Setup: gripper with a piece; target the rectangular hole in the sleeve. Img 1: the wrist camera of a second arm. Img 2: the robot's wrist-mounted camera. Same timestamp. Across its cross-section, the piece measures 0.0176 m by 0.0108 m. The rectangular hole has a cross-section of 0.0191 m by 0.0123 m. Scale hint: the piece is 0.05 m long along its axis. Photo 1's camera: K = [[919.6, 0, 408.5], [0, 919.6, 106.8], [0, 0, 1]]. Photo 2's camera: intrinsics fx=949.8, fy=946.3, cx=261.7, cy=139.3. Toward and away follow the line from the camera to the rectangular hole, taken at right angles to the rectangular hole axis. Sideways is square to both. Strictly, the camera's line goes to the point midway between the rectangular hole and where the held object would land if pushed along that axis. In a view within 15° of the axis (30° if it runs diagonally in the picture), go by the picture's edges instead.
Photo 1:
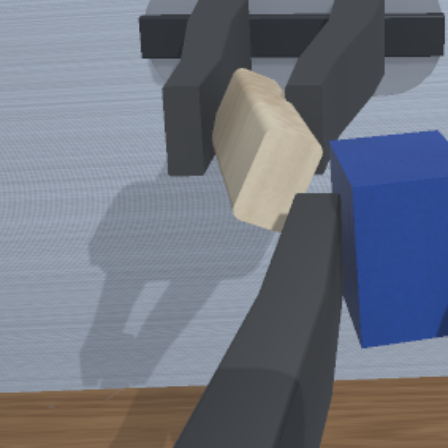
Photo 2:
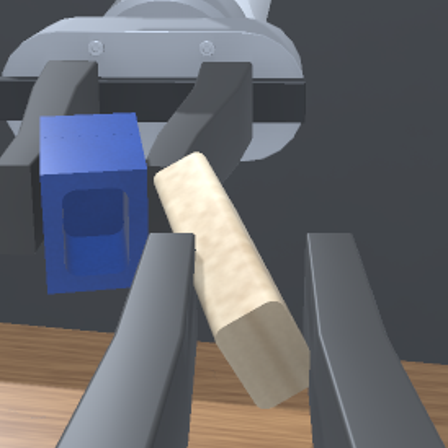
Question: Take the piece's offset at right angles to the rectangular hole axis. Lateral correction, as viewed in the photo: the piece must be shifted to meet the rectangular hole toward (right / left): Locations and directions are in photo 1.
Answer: Right
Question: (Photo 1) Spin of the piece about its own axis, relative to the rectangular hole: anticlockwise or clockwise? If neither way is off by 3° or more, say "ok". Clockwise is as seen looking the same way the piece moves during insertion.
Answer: Anticlockwise
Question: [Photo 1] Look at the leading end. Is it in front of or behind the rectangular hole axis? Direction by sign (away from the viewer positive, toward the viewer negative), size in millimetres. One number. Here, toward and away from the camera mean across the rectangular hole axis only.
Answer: -12.4
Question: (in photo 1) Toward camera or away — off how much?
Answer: 12.4 mm toward the camera.
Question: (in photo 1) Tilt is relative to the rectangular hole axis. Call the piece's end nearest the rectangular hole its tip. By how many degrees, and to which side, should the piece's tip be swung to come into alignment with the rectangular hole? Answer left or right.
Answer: 3 degrees, left
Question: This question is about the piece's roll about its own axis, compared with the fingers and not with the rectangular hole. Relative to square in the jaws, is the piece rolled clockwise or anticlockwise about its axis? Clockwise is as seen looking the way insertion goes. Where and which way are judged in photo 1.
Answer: Anticlockwise
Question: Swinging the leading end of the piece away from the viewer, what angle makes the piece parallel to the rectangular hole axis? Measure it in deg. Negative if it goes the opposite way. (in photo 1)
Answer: -3
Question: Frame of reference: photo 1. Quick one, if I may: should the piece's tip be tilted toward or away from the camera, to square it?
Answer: Toward
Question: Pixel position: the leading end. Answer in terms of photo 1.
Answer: [278, 181]
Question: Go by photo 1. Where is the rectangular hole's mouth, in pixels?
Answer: [387, 205]
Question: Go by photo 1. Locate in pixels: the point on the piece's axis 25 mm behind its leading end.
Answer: [259, 141]
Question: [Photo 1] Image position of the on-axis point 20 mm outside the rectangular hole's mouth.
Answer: [367, 173]
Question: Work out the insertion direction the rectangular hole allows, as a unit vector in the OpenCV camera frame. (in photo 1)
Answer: [0.22, 0.23, -0.95]
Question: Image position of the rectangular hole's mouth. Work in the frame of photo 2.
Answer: [96, 232]
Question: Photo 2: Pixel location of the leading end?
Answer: [196, 197]
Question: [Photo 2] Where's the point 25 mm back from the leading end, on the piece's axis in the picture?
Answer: [227, 266]
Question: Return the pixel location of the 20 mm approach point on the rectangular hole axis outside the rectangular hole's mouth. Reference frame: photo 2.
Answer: [102, 293]
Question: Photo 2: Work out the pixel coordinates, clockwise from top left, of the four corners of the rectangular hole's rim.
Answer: [61, 190], [128, 187], [129, 272], [65, 277]
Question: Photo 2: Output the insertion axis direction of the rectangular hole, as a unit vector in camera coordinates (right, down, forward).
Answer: [-0.20, -0.43, 0.88]
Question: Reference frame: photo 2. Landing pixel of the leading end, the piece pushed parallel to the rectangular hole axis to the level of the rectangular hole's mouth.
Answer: [195, 196]
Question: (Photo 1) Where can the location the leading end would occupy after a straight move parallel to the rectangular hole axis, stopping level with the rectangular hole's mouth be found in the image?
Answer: [278, 182]
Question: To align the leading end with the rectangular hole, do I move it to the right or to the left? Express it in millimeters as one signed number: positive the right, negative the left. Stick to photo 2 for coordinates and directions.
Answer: -19.7
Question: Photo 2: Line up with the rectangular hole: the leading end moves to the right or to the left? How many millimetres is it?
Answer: 19.7 mm left
